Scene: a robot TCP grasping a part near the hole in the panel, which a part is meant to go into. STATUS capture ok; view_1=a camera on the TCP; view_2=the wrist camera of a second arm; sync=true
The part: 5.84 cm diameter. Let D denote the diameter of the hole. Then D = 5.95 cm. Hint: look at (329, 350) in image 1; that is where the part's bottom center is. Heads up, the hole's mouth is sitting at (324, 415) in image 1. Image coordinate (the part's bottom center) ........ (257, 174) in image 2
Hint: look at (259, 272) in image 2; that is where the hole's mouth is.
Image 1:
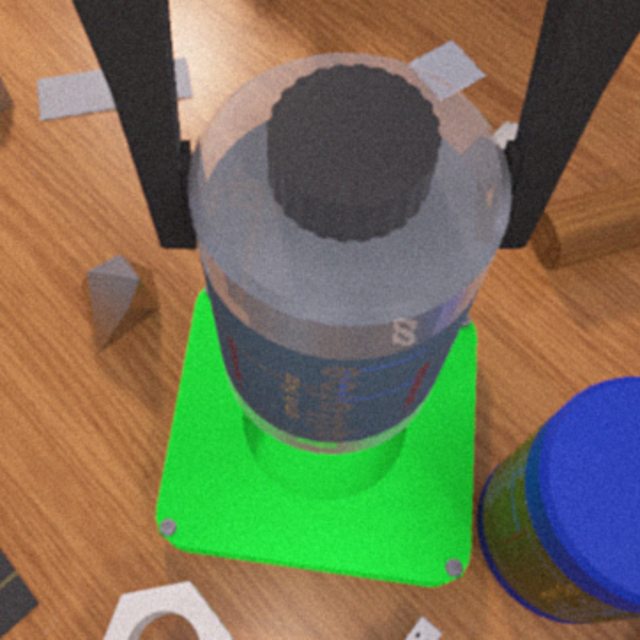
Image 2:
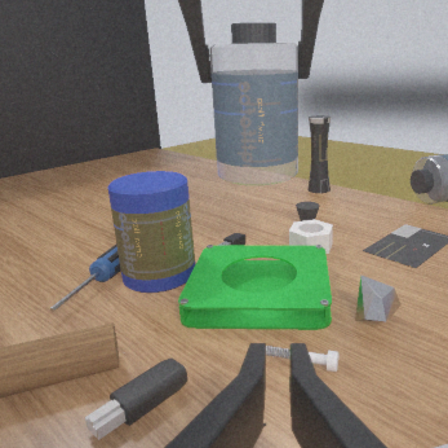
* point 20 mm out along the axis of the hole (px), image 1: (327, 400)
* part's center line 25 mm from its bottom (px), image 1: (333, 314)
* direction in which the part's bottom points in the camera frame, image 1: [0.02, 0.46, 0.89]
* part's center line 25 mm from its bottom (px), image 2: (256, 140)
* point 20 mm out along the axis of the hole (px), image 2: (258, 249)
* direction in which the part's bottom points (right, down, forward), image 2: [0.01, 0.94, 0.35]
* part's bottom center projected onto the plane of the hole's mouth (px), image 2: (261, 270)
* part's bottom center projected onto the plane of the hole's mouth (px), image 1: (318, 423)
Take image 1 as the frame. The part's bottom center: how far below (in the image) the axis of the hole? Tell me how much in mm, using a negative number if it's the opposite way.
2.8
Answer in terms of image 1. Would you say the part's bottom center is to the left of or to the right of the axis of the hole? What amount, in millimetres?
2.2 mm left
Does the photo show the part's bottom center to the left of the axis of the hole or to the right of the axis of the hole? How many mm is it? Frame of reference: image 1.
2.2 mm left
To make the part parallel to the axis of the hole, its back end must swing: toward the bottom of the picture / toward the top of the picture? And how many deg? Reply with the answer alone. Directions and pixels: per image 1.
1° down
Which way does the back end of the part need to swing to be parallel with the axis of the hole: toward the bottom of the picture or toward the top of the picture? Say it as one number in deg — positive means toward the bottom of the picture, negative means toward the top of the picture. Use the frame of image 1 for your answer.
1
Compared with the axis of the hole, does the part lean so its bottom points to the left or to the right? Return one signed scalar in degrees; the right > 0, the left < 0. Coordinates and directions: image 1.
1
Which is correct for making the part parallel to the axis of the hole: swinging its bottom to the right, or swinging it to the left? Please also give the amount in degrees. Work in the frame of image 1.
1° left
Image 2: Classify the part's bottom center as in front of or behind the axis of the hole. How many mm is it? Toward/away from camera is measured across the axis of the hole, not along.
2.9 mm behind
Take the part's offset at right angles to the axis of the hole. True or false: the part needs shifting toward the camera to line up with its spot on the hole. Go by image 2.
True
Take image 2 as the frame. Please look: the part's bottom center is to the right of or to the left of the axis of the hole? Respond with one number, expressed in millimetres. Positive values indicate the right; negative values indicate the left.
2.1
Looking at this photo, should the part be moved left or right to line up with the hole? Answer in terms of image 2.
It should be moved left.
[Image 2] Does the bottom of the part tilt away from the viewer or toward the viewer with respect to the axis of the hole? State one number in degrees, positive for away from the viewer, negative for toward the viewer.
1
